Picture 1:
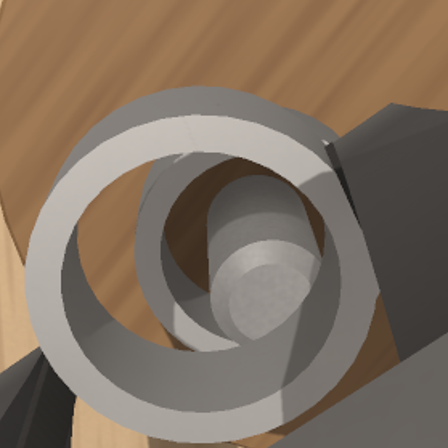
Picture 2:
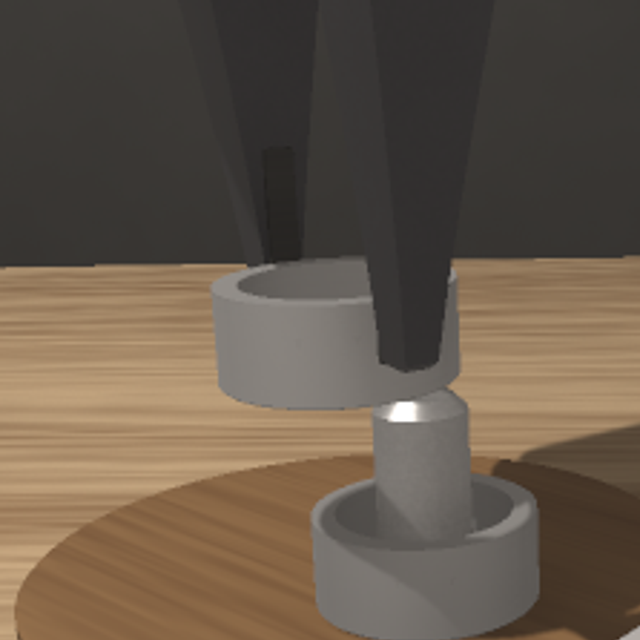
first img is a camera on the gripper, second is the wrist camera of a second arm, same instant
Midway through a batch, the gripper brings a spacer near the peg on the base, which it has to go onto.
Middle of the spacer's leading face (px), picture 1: (201, 239)
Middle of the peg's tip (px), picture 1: (272, 304)
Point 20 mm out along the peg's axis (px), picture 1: (288, 390)
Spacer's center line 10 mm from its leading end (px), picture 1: (201, 274)
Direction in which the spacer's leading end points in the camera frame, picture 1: [0.00, -0.30, 0.95]
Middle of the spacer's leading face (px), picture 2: (340, 376)
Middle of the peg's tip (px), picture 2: (419, 394)
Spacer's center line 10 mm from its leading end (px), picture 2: (336, 302)
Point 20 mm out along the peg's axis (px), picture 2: (413, 251)
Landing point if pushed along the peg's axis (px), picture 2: (342, 410)
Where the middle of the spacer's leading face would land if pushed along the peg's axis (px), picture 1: (200, 224)

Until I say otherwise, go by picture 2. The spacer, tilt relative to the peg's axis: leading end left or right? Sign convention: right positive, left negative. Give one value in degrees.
0

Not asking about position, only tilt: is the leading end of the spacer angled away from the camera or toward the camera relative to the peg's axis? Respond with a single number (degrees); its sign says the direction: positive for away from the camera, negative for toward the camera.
1

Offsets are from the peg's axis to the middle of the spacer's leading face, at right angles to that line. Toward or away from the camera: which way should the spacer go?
Away from the camera

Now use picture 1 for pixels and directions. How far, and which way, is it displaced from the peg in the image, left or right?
7 mm left

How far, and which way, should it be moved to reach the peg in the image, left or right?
7 mm right
